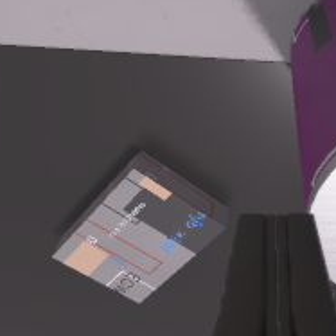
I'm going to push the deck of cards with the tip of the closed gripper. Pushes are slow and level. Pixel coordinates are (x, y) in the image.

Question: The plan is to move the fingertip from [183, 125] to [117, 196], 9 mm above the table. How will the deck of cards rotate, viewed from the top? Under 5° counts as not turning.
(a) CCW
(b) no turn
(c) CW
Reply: a
